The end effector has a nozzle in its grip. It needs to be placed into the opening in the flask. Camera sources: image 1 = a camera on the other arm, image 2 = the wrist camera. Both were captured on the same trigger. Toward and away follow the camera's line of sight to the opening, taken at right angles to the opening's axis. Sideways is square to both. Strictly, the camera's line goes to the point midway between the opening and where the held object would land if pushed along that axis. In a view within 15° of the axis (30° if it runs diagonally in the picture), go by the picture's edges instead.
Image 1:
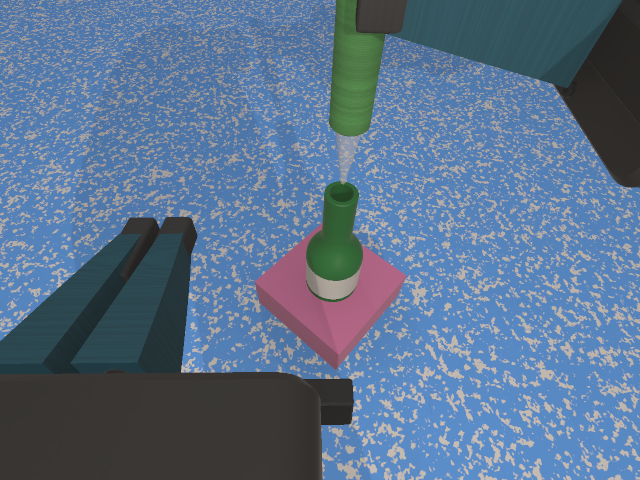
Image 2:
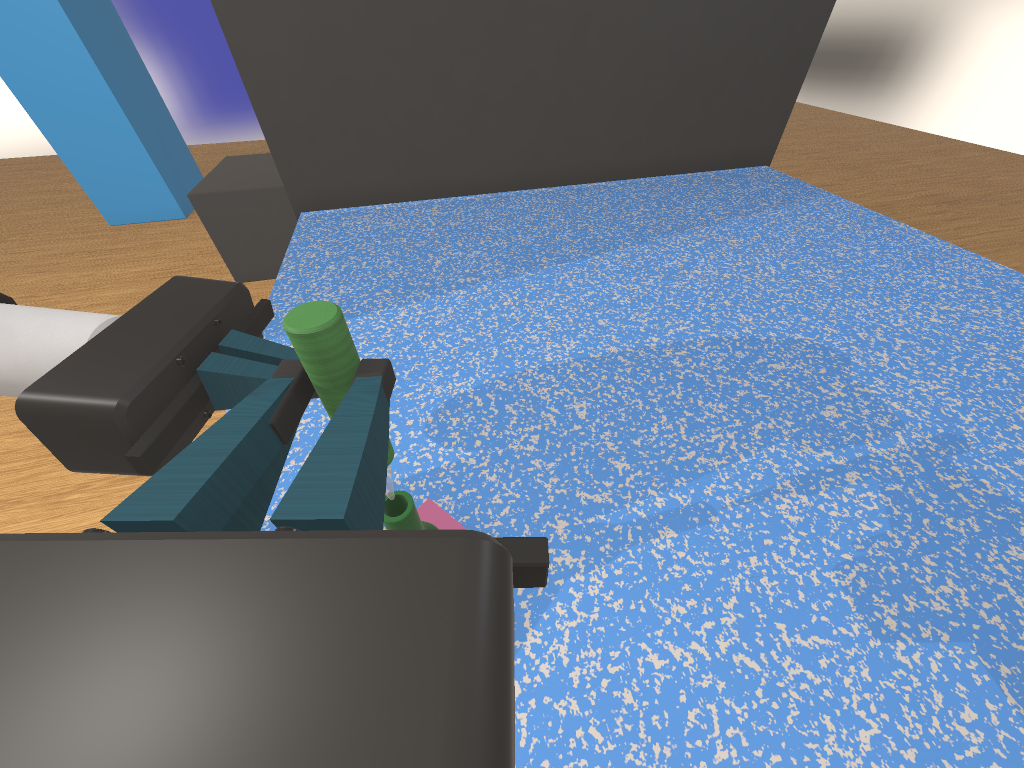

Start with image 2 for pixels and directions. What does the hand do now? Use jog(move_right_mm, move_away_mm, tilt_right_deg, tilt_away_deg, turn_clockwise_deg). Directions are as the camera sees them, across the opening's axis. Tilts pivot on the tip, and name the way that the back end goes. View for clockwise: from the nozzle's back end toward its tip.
jog(0.0, -0.1, 0, 0, 0)
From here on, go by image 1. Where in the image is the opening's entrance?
(341, 192)
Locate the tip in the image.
(342, 182)
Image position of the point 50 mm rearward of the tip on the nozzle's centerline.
(354, 79)
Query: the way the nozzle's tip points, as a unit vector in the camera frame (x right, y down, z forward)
[-0.03, 0.59, 0.81]
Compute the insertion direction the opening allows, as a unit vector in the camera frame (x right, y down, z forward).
[-0.03, 0.59, 0.81]
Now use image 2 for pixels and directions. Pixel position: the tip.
(392, 497)
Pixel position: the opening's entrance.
(395, 505)
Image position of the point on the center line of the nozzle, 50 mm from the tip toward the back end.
(361, 429)
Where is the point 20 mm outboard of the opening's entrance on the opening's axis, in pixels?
(385, 482)
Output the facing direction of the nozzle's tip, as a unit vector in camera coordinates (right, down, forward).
[0.01, 0.72, 0.70]
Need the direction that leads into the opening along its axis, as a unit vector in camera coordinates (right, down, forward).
[0.02, 0.72, 0.70]
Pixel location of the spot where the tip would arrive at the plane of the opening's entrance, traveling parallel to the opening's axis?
(395, 505)
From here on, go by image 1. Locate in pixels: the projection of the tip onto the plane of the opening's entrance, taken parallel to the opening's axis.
(341, 193)
